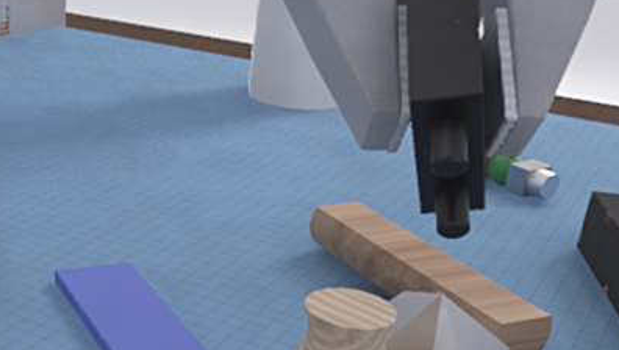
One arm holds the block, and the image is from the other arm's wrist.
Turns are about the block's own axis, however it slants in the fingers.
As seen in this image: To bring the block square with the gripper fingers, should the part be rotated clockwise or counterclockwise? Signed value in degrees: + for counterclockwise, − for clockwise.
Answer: -17

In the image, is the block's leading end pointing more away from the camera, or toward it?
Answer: Toward
